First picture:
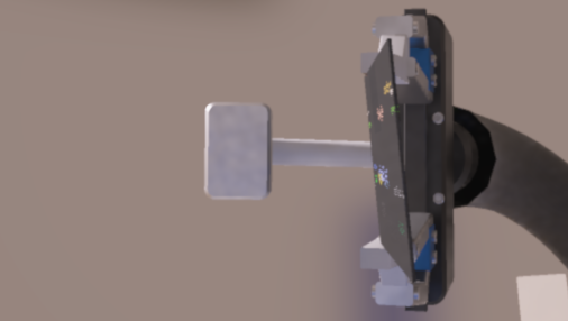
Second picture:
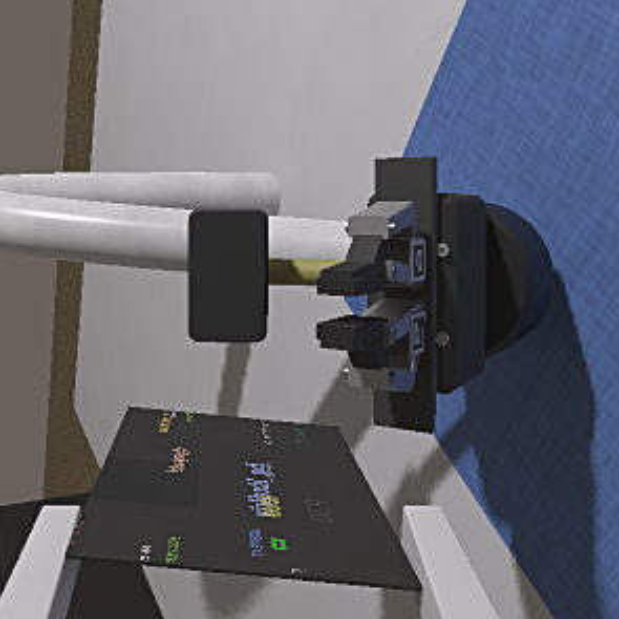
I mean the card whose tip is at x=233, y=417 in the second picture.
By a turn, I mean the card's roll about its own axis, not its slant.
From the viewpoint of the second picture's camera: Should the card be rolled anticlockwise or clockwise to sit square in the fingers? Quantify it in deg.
Anticlockwise, 6°

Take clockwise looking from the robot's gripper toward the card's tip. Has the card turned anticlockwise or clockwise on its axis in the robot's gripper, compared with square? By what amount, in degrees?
Clockwise, 6°

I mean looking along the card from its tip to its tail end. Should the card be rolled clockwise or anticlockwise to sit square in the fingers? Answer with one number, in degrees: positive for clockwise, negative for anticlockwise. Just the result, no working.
6
